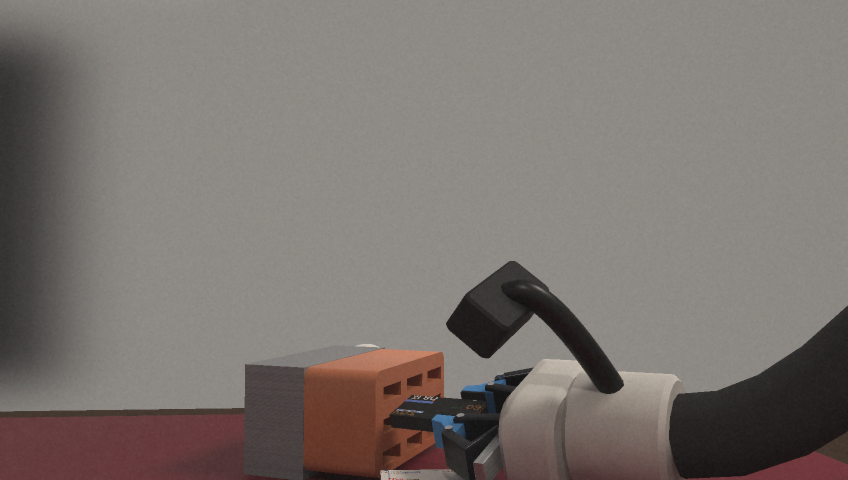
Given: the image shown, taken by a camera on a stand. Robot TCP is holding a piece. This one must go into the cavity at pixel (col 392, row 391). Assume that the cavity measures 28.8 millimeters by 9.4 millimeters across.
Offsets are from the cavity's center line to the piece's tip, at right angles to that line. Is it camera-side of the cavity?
Yes.
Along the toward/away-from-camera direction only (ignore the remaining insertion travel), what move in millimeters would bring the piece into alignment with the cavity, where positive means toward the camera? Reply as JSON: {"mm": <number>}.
{"mm": -3.2}
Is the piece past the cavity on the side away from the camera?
No
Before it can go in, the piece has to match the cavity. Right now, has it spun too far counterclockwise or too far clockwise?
counterclockwise
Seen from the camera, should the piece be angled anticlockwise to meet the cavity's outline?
No
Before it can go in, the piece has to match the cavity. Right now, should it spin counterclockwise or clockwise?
clockwise
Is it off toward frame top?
No
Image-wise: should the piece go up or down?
Up
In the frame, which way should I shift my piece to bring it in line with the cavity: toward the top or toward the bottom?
top
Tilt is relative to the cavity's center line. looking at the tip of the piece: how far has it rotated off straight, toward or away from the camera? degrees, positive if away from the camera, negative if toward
+10°
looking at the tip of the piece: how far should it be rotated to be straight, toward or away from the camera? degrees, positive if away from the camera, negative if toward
-10°
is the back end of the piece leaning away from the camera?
no
